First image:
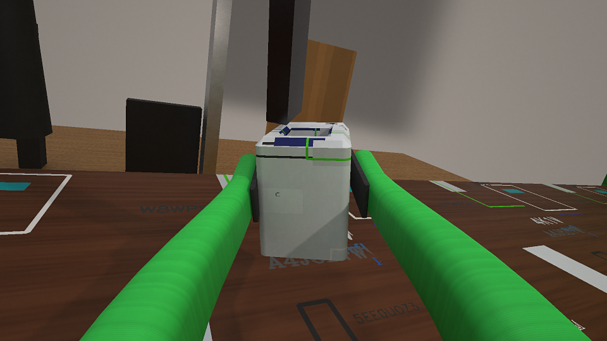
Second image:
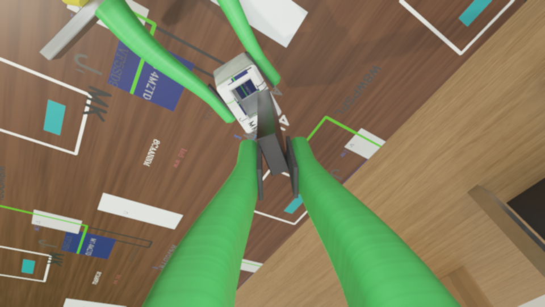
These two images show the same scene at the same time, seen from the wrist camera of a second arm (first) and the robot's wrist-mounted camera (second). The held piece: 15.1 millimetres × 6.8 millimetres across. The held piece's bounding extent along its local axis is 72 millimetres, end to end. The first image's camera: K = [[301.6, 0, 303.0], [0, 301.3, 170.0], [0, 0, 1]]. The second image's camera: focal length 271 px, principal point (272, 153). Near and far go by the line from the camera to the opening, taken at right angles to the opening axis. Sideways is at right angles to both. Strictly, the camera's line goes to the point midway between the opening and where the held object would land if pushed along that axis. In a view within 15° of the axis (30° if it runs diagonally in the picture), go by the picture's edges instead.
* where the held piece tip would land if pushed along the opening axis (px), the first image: (285, 126)
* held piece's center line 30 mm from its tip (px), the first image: (290, 13)
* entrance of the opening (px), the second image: (250, 100)
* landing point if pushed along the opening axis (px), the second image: (266, 100)
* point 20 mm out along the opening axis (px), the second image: (257, 113)
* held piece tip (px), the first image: (284, 116)
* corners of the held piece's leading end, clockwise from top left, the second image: (257, 92), (268, 88), (277, 112), (266, 116)
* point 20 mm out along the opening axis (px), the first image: (307, 60)
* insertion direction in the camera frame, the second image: [-0.24, -0.52, 0.82]
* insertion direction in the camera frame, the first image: [0.00, 0.96, 0.28]

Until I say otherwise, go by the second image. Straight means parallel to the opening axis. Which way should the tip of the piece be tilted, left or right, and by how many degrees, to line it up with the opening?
Left, 7 degrees

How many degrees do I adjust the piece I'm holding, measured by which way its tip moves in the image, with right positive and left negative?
-7°
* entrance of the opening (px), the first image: (307, 129)

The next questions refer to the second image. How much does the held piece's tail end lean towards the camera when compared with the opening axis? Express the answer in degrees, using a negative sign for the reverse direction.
12

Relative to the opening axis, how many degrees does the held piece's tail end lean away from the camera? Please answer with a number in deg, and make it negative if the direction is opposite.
-12

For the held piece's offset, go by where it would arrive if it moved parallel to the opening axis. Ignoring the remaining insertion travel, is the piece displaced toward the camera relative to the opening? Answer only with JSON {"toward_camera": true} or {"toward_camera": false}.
{"toward_camera": false}

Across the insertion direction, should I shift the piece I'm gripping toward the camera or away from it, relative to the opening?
I should shift it toward the camera.
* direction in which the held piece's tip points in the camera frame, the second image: [-0.04, -0.42, 0.91]

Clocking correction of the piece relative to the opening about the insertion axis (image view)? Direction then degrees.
CCW 9 deg

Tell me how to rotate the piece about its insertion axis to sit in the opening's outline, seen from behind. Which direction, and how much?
Counterclockwise, 9 degrees
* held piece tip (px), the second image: (267, 102)
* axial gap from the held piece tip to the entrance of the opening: 3 mm
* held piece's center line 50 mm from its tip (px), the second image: (271, 132)

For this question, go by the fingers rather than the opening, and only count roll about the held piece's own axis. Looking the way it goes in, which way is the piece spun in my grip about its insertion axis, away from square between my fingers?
Counterclockwise

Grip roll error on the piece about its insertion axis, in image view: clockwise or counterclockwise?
counterclockwise

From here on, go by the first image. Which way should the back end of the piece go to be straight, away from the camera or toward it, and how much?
Away from the camera, 13 degrees.

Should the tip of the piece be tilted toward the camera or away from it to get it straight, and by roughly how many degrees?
Toward the camera, 13°
